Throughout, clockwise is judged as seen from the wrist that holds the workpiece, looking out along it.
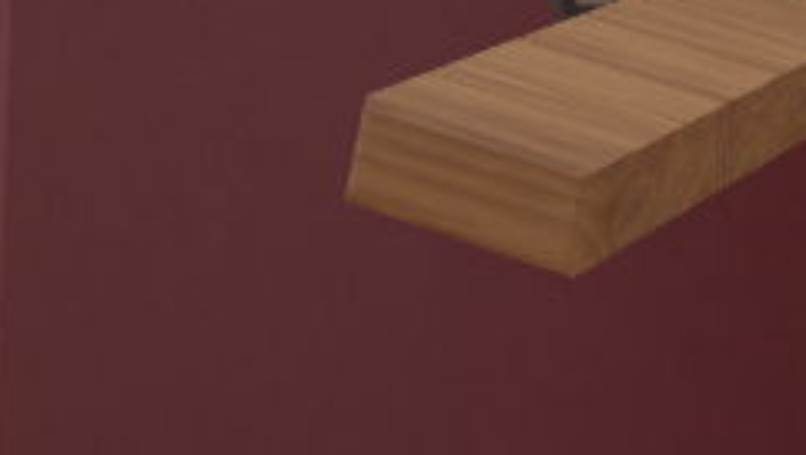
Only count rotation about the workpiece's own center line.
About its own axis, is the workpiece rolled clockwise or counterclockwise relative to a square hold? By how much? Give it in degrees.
14° counterclockwise
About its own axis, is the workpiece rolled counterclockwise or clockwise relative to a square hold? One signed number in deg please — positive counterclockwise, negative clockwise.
+14
